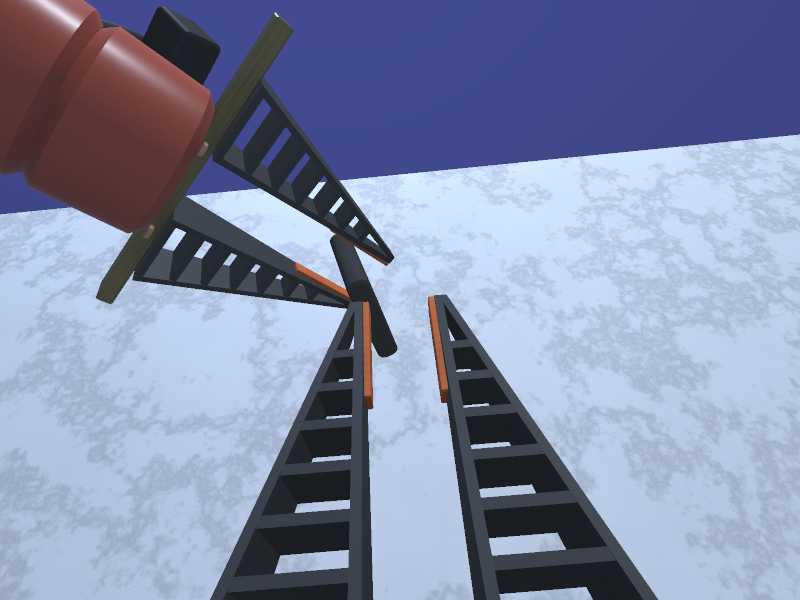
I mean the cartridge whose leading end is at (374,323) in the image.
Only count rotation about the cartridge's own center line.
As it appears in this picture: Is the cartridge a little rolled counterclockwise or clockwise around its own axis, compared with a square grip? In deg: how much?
Clockwise, 30°
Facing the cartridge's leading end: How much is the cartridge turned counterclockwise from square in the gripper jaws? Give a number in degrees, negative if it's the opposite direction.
-30
